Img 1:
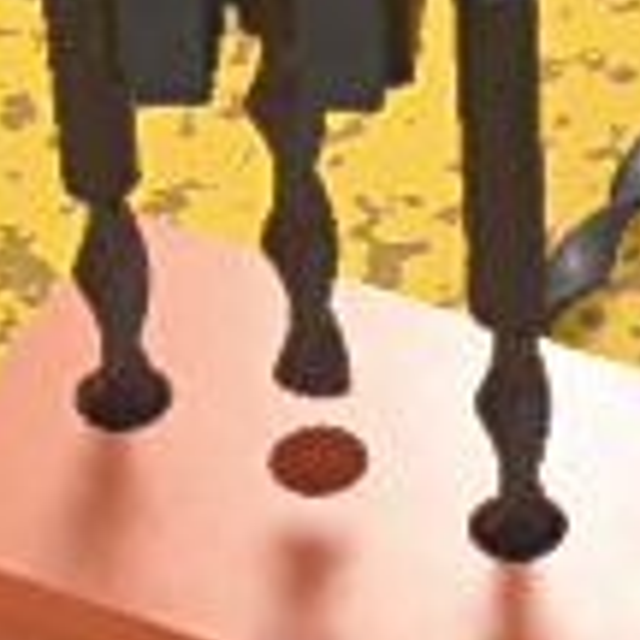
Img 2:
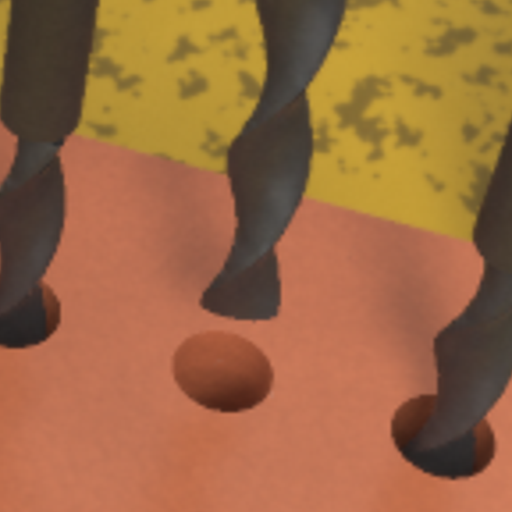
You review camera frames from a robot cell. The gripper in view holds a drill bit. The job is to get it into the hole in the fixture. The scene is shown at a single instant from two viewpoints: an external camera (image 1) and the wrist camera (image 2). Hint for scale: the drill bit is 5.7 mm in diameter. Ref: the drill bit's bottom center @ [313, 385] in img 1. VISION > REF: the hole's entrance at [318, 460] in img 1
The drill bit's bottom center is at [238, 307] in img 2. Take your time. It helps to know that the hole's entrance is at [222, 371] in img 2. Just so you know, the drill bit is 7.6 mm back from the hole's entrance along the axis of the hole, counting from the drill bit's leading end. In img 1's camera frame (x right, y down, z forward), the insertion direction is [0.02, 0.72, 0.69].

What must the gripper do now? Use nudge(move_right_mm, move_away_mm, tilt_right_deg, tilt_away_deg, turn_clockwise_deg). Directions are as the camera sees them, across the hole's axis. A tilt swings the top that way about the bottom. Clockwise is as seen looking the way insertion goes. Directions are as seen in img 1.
nudge(0.0, 0.0, 1, 6, 0)
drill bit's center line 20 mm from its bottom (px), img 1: [294, 199]
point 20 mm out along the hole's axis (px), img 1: [303, 258]
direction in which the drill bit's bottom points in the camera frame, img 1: [0.03, 0.65, 0.76]
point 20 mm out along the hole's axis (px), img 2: [267, 191]
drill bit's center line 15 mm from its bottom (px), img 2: [270, 149]
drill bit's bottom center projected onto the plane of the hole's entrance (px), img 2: [222, 371]
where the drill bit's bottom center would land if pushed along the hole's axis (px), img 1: [318, 460]
